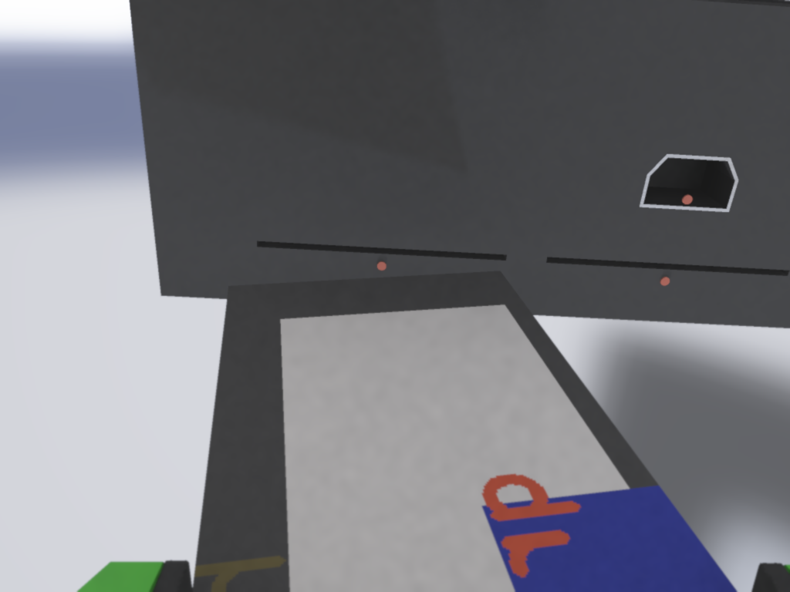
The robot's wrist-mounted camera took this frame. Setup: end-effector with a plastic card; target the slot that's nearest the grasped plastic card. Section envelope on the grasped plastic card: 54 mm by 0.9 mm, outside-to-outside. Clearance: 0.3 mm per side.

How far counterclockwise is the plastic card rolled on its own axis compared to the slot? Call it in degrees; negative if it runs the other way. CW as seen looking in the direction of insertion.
2

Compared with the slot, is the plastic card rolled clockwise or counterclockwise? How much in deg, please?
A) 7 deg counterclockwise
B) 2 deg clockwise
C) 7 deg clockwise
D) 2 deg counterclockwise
D

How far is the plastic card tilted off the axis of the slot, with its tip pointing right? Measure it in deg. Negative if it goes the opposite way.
-9

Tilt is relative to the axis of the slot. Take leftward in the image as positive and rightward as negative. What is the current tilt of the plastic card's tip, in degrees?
9°

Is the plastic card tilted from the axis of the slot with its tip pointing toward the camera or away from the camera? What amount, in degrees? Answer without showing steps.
0 deg

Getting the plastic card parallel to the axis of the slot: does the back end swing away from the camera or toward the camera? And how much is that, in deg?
0 deg
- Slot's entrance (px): (382, 250)
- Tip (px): (368, 279)
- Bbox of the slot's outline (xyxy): [261, 241, 502, 260]
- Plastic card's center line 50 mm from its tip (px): (419, 443)
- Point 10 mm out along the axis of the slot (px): (382, 269)
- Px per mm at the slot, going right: 4.6
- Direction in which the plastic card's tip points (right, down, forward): [-0.17, -0.45, 0.88]
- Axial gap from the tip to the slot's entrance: 14.9 mm
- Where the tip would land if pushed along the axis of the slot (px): (370, 250)
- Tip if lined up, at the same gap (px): (381, 280)
